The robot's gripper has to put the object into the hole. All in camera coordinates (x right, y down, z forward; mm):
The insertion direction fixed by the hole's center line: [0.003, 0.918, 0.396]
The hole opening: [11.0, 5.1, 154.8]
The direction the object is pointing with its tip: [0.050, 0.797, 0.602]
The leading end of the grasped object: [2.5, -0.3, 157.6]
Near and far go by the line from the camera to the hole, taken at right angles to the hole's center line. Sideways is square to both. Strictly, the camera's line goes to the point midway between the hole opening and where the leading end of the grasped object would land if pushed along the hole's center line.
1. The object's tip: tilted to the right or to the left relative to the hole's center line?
right
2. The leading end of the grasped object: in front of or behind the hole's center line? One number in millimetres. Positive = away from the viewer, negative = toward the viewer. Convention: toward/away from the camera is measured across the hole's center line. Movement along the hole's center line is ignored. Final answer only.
4
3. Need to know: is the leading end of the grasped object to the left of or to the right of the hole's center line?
left
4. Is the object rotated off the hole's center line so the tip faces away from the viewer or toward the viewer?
away
